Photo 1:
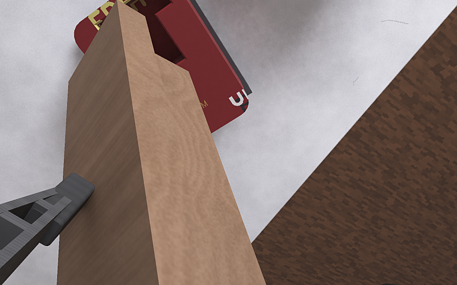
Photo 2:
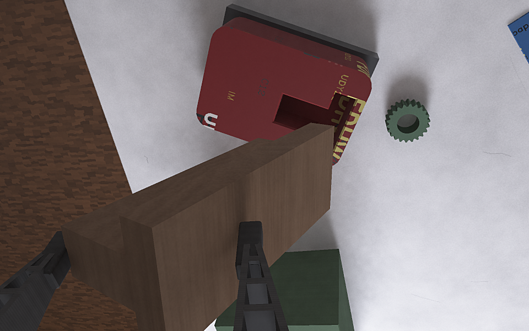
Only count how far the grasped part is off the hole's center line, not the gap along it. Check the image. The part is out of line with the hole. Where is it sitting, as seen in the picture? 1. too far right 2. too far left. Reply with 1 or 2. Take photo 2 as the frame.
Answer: 2

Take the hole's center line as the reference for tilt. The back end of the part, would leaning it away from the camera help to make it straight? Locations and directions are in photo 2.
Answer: Yes

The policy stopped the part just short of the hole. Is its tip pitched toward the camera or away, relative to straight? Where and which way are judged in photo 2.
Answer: Its tip is pitched away from the camera.

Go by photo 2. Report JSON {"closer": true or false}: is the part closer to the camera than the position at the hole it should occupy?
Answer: {"closer": true}

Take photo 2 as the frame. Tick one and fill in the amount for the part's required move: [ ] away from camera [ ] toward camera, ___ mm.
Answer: Away from camera, 1 mm

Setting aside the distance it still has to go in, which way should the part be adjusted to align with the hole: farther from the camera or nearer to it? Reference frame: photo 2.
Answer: Farther

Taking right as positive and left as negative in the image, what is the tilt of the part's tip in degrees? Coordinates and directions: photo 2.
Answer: 23.9°

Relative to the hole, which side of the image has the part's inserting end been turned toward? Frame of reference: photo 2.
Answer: Right

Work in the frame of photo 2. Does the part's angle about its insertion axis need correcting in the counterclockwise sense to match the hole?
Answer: No.

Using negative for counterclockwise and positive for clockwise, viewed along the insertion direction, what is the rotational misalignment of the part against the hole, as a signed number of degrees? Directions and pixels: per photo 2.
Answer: -20.5°

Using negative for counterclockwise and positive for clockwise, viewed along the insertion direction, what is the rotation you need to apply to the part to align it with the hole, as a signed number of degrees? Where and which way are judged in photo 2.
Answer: +20.5°
